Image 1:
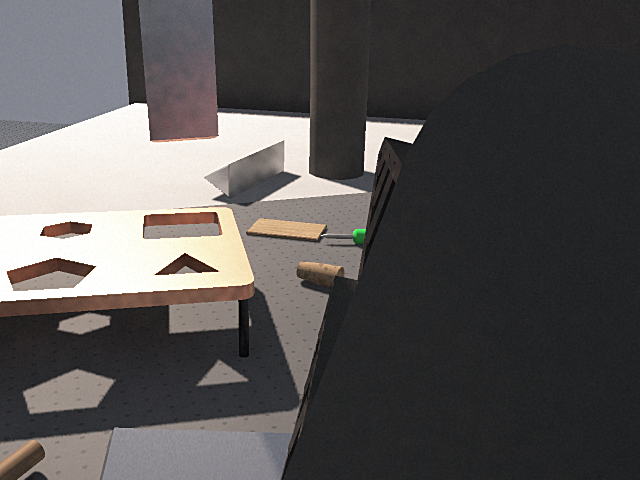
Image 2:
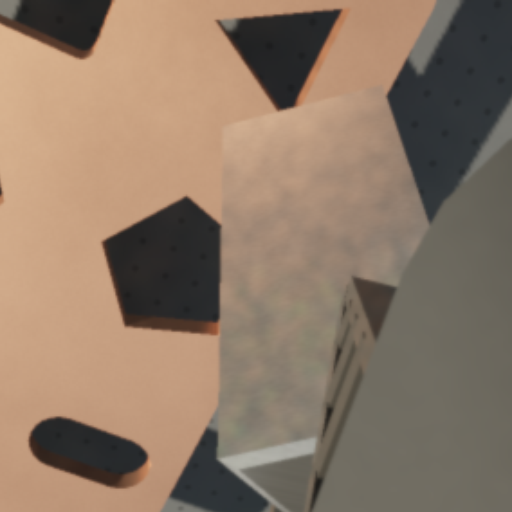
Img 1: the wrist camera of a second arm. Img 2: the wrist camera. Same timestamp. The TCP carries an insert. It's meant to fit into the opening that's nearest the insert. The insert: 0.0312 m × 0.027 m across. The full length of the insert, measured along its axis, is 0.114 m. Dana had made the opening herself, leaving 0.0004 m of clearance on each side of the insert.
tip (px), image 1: x=181, y=137
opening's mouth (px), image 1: x=186, y=266
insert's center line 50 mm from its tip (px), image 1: x=173, y=24
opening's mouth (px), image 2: x=285, y=53
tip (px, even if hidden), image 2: x=312, y=147
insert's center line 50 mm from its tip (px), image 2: x=329, y=258
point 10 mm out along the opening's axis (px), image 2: x=288, y=66
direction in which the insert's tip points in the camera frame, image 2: [-0.01, -0.56, 0.83]
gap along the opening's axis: 6.46 cm
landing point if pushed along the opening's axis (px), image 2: x=286, y=52
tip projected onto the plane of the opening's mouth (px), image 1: x=186, y=266
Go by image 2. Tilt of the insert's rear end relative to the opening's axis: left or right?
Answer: left
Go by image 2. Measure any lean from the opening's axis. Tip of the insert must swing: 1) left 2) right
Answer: 1
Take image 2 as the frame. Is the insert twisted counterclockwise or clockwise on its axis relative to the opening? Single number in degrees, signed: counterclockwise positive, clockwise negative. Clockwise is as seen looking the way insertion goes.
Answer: +10
